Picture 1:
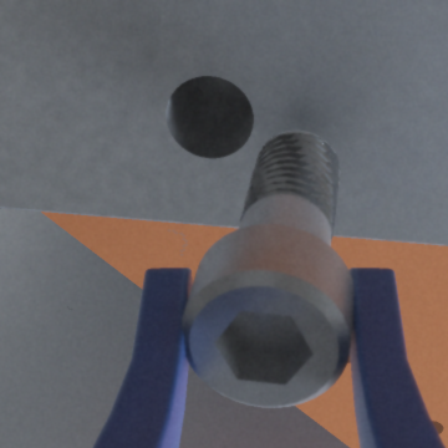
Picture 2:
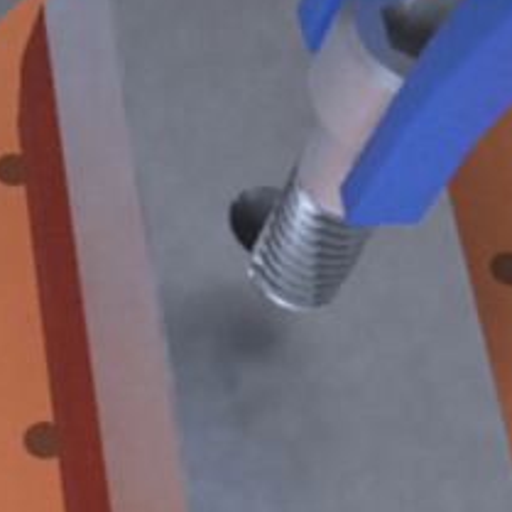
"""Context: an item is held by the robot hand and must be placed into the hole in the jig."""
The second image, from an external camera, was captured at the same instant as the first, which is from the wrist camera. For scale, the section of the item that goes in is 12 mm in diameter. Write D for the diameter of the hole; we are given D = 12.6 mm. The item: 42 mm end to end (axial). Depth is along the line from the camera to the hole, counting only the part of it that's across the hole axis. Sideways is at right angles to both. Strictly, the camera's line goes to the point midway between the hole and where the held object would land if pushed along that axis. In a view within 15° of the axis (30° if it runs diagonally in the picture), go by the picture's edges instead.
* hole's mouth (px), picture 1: (209, 118)
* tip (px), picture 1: (298, 167)
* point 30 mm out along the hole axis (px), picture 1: (181, 219)
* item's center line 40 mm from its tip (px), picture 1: (265, 339)
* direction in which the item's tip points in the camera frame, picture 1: [0.11, -0.59, 0.80]
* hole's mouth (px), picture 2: (275, 225)
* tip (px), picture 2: (293, 274)
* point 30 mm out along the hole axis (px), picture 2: (368, 71)
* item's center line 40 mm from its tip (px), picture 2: (420, 42)
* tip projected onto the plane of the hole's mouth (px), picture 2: (270, 309)
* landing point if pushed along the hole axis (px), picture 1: (300, 143)
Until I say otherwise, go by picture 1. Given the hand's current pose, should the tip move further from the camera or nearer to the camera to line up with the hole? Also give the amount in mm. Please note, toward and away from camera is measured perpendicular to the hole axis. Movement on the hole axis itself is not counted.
nearer, 1.1 mm
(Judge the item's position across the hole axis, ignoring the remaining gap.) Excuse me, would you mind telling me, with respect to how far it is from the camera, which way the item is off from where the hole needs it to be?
Too far from the camera
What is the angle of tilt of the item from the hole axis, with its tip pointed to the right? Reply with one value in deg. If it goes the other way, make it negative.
2
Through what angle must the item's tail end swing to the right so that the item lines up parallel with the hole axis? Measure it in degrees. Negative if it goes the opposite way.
2
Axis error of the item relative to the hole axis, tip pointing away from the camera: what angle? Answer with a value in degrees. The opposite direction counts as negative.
-2
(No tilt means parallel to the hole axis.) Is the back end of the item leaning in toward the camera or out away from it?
away
